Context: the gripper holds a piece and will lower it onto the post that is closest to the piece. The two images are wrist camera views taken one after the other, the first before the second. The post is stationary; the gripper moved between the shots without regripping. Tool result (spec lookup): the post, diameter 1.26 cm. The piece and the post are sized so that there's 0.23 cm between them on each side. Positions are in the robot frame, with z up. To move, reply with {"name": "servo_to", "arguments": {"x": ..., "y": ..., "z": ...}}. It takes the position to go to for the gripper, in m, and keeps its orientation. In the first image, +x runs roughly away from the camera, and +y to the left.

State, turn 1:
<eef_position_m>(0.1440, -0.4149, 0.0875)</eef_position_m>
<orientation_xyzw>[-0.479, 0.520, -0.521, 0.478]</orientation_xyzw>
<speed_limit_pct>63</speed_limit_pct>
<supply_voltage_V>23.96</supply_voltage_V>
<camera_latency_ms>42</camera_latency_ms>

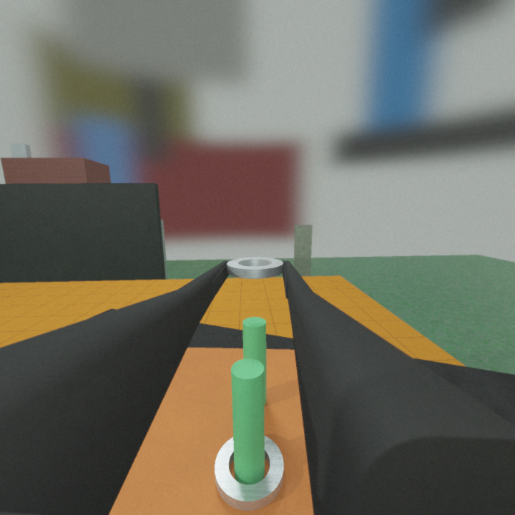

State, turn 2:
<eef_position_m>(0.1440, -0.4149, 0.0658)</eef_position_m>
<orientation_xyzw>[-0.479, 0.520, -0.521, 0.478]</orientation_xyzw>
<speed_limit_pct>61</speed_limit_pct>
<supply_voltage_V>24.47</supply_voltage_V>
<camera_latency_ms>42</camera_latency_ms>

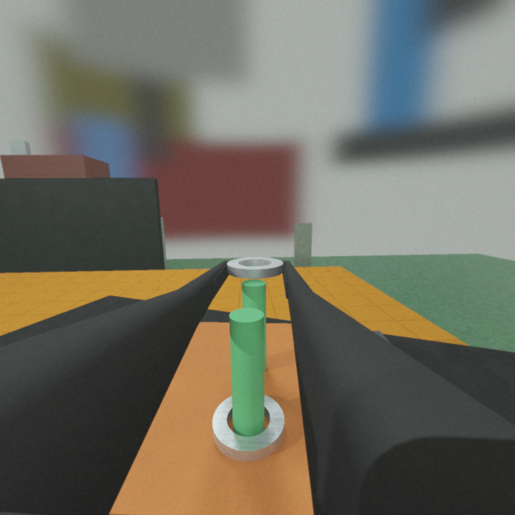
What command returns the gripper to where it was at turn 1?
{"name": "servo_to", "arguments": {"x": 0.1440, "y": -0.4149, "z": 0.0875}}
